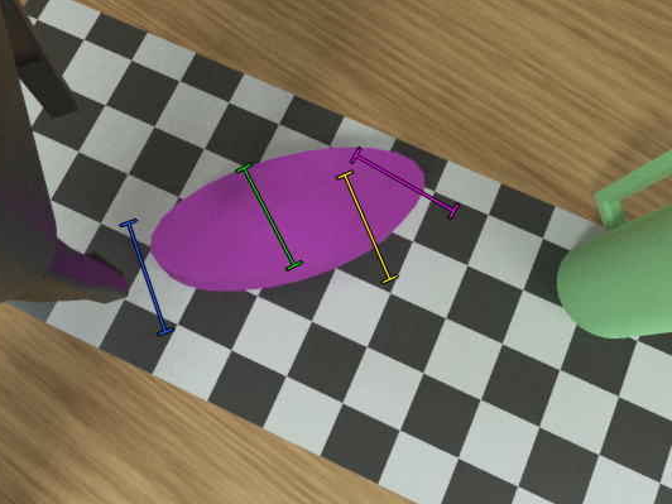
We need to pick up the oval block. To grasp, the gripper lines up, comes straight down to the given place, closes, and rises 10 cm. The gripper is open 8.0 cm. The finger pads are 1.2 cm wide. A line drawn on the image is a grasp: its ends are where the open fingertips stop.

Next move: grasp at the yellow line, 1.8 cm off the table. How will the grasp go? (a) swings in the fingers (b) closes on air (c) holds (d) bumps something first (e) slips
d
